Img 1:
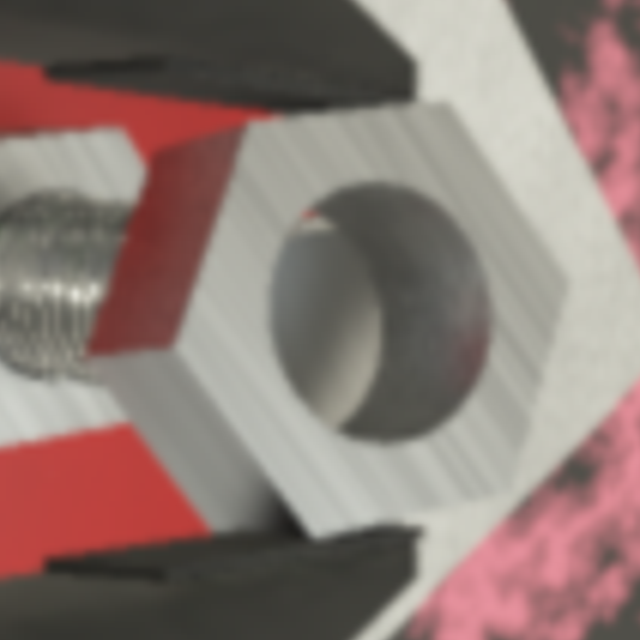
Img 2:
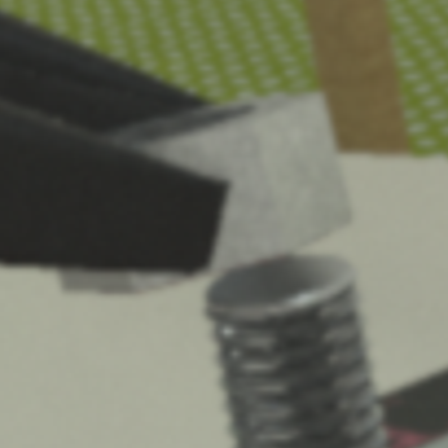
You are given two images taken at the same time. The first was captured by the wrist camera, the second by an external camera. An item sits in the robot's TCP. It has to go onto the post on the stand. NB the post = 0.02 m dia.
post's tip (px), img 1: (327, 329)
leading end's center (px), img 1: (277, 326)
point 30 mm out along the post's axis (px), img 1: (552, 366)
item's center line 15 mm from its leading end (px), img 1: (370, 314)
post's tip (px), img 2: (279, 278)
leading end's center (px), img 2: (210, 256)
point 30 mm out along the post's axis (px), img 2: (237, 50)
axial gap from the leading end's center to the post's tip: 3.9 mm
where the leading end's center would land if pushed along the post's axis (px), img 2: (215, 285)
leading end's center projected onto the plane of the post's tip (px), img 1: (252, 321)
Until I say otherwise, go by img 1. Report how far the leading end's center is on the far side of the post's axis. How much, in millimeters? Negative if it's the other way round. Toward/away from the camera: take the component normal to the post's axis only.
-8.1
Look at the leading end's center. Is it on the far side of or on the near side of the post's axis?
near side
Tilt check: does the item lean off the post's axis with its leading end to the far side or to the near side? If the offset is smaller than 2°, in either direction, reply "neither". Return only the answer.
far side
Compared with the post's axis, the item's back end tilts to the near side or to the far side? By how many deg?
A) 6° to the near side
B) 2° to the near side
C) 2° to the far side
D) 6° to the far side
A
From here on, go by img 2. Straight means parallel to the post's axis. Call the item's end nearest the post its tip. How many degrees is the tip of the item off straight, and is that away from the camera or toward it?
9°, toward the camera
